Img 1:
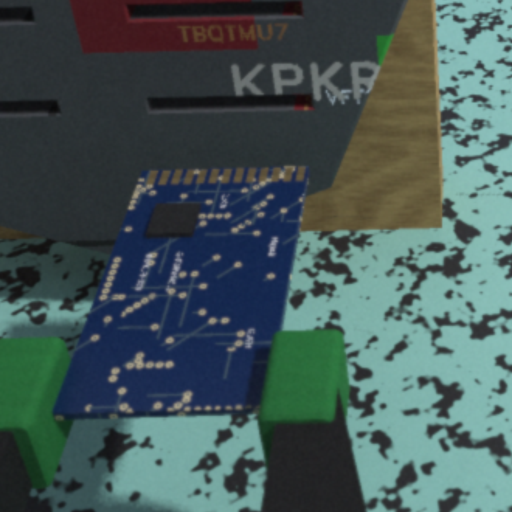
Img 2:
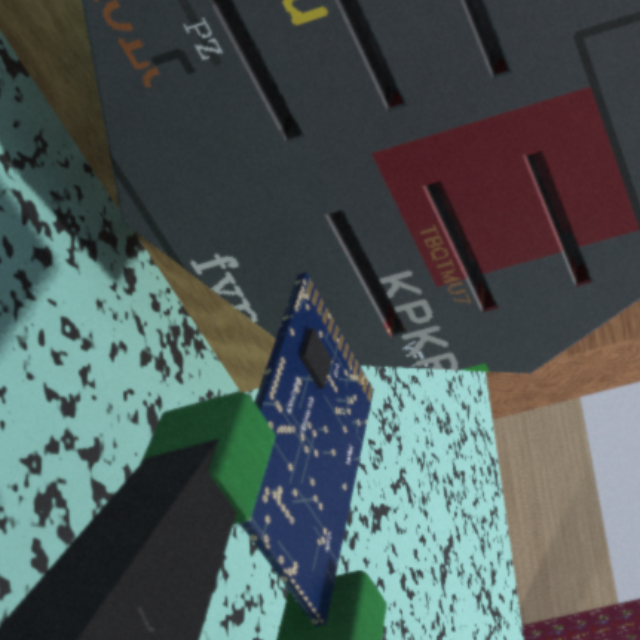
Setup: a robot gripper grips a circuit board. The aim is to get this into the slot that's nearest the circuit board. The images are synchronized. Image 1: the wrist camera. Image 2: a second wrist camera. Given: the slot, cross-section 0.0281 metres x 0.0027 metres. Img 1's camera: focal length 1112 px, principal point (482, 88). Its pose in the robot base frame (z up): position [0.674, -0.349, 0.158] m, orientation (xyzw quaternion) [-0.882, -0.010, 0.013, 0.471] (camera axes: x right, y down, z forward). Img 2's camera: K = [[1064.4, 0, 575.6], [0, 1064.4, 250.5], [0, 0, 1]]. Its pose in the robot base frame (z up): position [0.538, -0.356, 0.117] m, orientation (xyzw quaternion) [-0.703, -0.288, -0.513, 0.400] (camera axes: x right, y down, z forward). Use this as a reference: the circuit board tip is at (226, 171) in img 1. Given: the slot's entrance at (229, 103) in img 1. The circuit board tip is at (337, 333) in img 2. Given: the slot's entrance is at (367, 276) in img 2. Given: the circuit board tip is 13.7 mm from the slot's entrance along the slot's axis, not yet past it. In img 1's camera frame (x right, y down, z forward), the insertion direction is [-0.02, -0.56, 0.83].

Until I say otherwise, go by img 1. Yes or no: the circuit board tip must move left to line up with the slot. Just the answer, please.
yes
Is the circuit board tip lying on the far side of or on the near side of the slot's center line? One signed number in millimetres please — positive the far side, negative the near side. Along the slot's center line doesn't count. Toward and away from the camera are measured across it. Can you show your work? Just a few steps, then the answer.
Img 1: leading end at (226, 171), slot at (229, 103)
Img 2: leading end at (337, 333), slot at (367, 276)
Let g be the gap along the axis, d the offset away from img 1's camera, and s the offset to the right in img 1
s ≈ 2.5 mm
In img 1 it looks 10.8 mm out along the axis: 0.59 g + 0.81 d - 0.01 s = 10.8
In img 2 it looks -2.6 mm across the axis (right is positive): -0.97 d + 0.25 s = -2.6
Solving: g = 13.8 mm, d = 3.3 mm
So: 3.3
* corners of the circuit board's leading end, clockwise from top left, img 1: (142, 169), (308, 165), (309, 173), (144, 177)
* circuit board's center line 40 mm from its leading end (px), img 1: (175, 355)
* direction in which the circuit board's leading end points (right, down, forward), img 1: [-0.02, -0.56, 0.83]
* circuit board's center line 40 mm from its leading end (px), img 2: (290, 510)
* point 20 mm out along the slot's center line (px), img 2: (350, 345)
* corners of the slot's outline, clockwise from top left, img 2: (327, 215), (341, 211), (405, 332), (391, 335)
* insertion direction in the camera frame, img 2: [-0.02, -0.56, 0.83]
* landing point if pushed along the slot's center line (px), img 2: (349, 286)
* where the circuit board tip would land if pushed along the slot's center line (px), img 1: (239, 122)
